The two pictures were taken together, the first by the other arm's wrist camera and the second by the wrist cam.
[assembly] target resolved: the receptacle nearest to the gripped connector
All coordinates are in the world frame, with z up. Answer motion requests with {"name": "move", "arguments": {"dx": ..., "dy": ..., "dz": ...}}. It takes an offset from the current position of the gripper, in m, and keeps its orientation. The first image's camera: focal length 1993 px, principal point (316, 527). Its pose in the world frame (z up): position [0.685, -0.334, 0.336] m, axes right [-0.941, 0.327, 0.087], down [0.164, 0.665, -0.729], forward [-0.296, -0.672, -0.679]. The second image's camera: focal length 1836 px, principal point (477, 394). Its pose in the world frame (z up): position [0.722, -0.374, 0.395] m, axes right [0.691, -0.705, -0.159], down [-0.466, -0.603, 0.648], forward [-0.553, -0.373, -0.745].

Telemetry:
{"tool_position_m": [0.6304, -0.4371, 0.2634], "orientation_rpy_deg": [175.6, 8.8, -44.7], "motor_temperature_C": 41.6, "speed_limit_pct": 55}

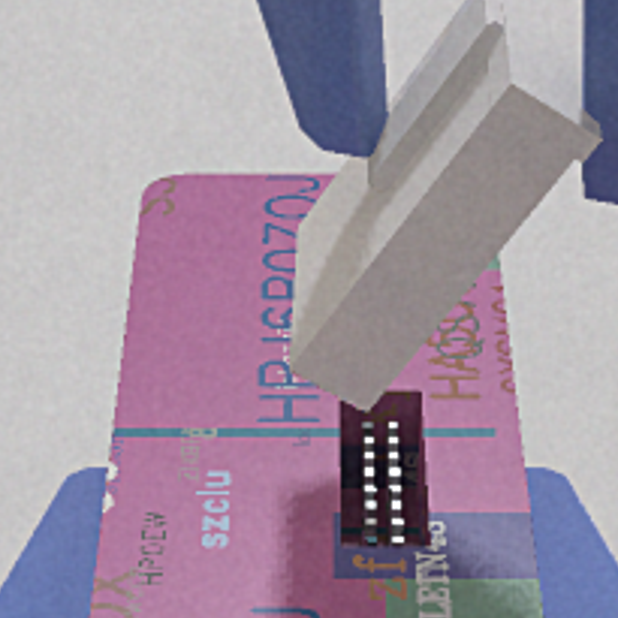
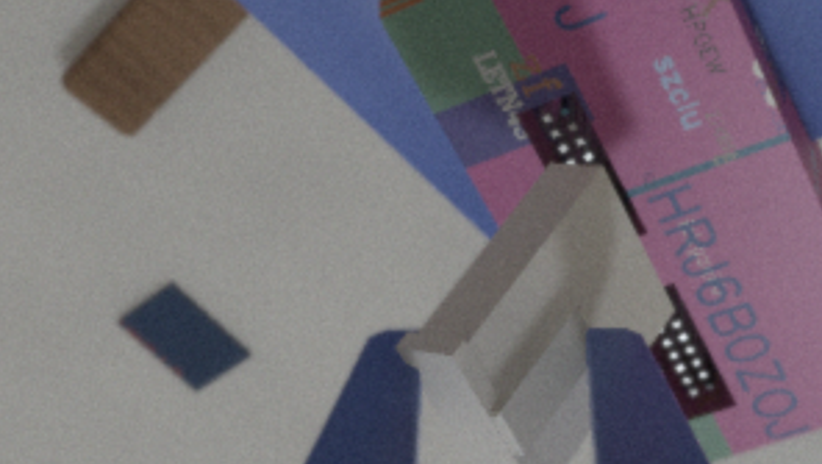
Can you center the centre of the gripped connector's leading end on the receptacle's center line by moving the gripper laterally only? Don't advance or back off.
{"name": "move", "arguments": {"dx": -0.0043, "dy": 0.0006, "dz": 0.0003}}
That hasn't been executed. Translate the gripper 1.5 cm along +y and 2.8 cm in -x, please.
{"name": "move", "arguments": {"dx": -0.0280, "dy": 0.0150, "dz": 0.0000}}
